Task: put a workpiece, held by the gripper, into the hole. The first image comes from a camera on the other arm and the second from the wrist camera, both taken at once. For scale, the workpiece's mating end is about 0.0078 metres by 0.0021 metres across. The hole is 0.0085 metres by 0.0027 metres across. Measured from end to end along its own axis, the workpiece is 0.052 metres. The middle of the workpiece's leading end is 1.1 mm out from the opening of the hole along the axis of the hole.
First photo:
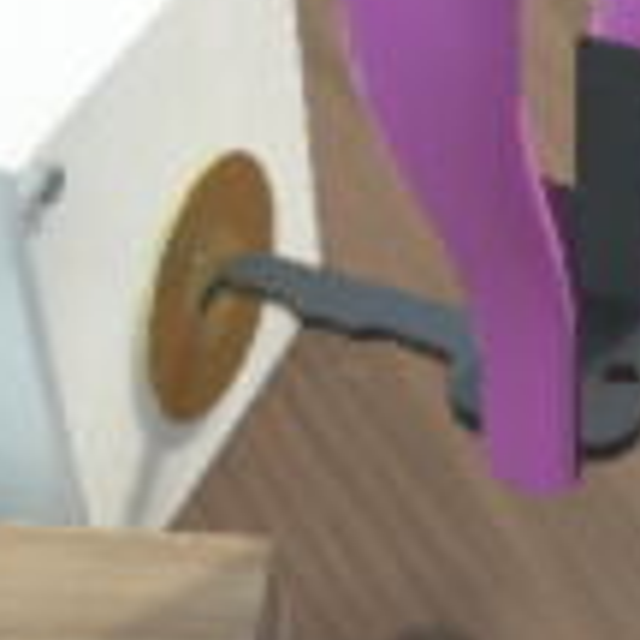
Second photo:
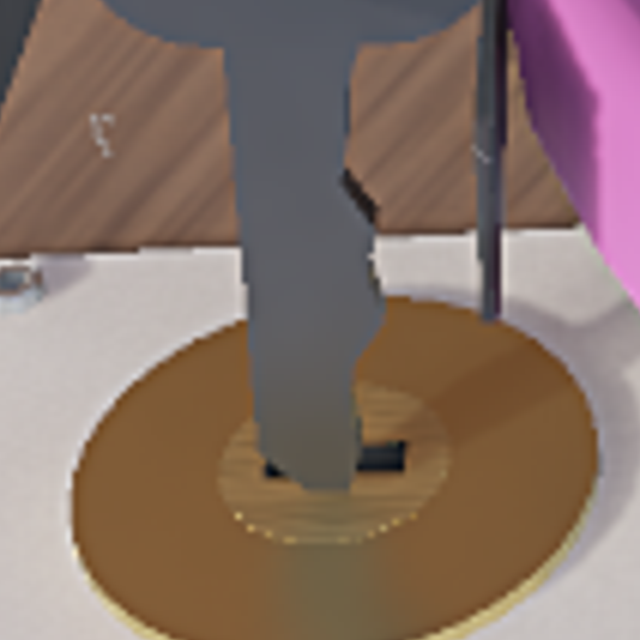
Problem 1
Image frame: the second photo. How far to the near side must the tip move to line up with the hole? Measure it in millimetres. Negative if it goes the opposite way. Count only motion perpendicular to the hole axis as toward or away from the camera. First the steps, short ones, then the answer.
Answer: The second photo: tip at [330, 480], hole at [335, 461]
The first photo: tip at [220, 271], hole at [214, 288]
Let g be the gap along the axis, d the offset away from the second photo's camera, and s the offset to the right in the second photo
s ≈ -0.4 mm
In the second photo it looks -1.0 mm out along the axis: 0.76 g + 0.65 d = -1.0
In the first photo it looks -1.9 mm across the axis (down is positive): 0.57 d + 0.82 s = -1.9
Solving: g = 1.0 mm, d = -2.8 mm
=> -2.8

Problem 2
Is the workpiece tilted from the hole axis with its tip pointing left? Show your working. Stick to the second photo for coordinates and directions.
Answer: Tip at [330, 480]
30 mm back along its center line: [299, 42]
If it were straight, that would be at [269, 43]
The difference has a component of 29.6 px right
At about 19.04 px/mm, that's 29.6 / 19.04 = 1.6 mm
Its rear end leans asin(1.6 / 30) = 3° that way, so its tip points left
=> Yes

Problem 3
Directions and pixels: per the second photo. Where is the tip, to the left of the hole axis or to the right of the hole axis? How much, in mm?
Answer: Left, 0.4 mm
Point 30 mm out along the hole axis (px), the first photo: [460, 349]
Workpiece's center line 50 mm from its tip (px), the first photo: [637, 391]
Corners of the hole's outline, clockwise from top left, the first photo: [230, 255], [232, 274], [199, 320], [196, 302]
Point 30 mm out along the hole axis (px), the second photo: [276, 32]
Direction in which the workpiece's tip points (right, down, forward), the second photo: [0.01, 0.90, 0.44]
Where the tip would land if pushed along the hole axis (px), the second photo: [332, 494]
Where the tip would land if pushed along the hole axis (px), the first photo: [211, 269]

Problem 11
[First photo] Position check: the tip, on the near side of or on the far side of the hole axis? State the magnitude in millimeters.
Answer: Near side, 2.0 mm

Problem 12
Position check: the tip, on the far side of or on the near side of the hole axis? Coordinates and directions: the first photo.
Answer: Near side

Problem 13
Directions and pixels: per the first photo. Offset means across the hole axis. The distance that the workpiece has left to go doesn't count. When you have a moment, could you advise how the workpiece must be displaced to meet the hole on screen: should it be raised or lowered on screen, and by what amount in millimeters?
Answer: Lowered, 2.0 mm

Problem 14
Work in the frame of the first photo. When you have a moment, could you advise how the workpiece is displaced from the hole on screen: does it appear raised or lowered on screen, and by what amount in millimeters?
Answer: Raised, 2.0 mm
